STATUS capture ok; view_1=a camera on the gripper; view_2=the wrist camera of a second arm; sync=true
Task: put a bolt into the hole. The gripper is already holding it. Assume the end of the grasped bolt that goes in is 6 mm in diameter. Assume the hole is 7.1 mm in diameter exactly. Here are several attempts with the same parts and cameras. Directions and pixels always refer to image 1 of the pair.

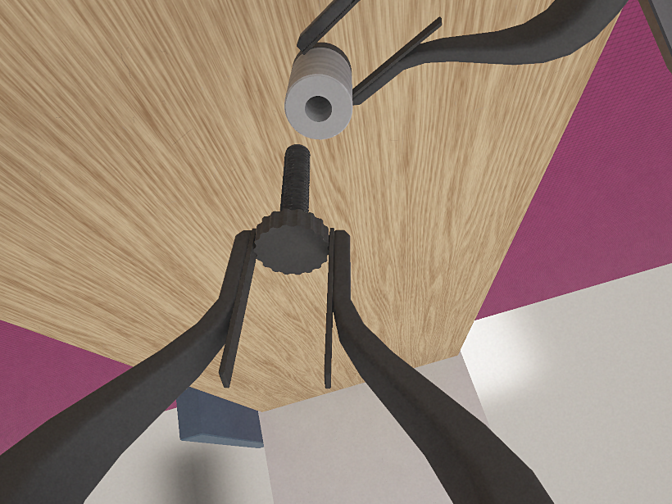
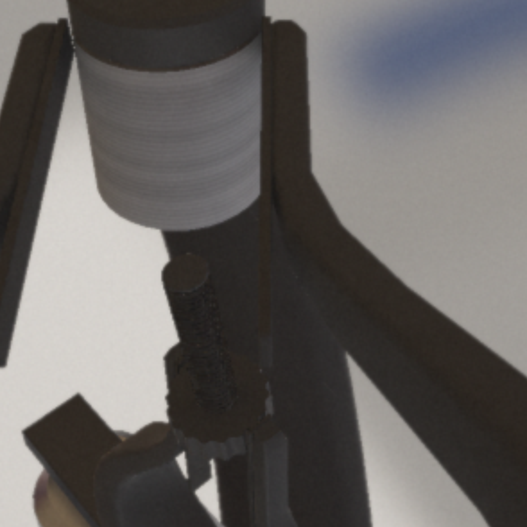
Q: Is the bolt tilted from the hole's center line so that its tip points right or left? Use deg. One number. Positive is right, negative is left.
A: -3
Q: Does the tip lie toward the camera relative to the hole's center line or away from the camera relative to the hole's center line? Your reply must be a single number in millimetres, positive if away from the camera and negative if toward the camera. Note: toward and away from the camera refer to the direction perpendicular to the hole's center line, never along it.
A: 2.4
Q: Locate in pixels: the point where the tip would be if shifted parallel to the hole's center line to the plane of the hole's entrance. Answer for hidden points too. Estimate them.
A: (303, 115)

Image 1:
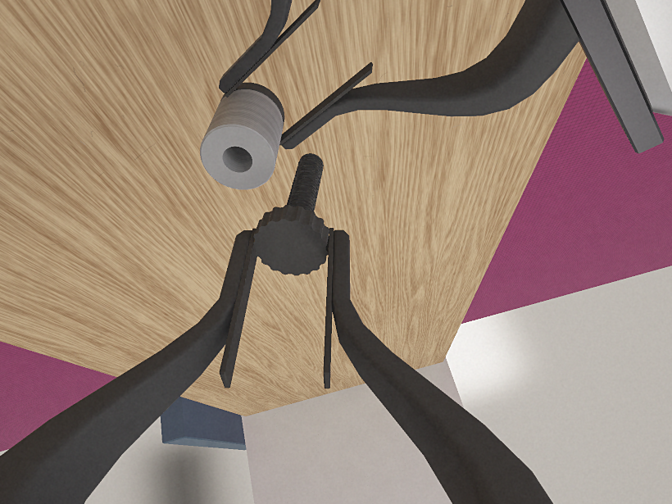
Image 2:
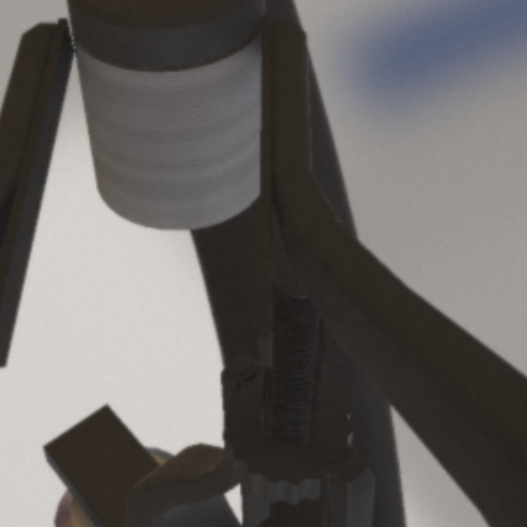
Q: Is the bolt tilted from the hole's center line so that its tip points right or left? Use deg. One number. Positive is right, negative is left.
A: 4
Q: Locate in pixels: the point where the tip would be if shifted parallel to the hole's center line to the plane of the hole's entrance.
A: (311, 161)

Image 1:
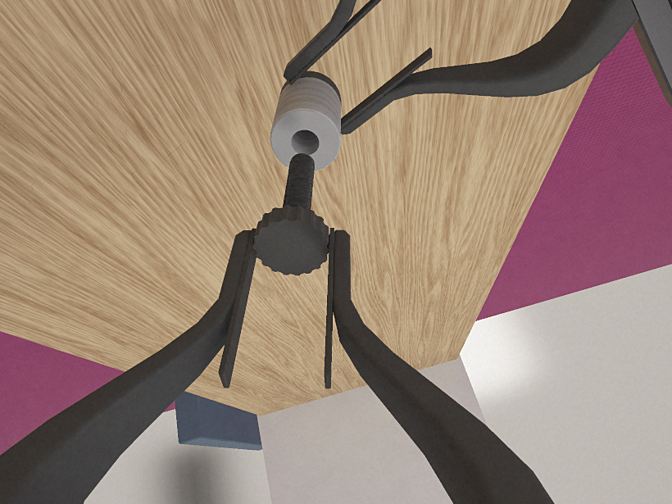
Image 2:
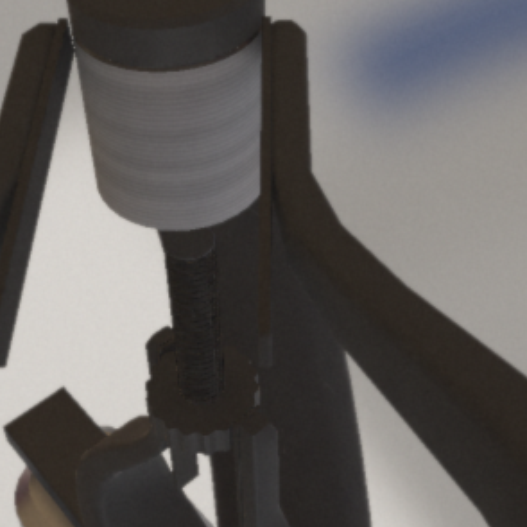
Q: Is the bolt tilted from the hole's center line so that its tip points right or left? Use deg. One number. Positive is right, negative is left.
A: 0
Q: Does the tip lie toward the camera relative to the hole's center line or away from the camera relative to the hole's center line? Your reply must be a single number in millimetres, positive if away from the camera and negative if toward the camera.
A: 0.0
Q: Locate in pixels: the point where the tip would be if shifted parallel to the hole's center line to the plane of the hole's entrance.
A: (305, 142)

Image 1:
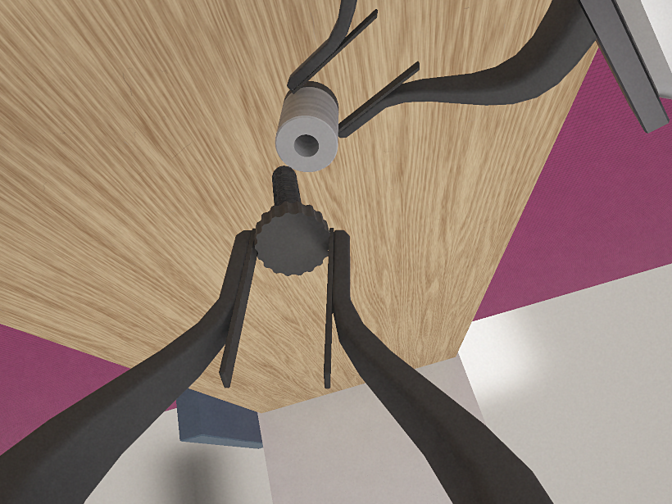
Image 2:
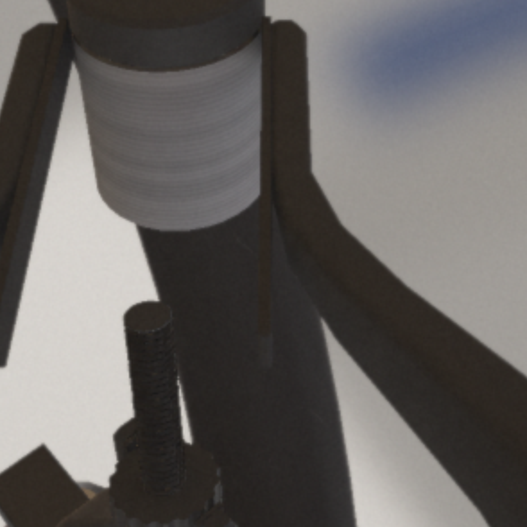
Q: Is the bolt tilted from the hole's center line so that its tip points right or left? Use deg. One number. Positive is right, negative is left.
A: -8
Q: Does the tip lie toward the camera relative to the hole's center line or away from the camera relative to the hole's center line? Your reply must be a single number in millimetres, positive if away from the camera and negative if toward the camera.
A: -3.4
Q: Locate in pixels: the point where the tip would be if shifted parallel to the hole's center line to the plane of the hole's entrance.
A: (292, 132)
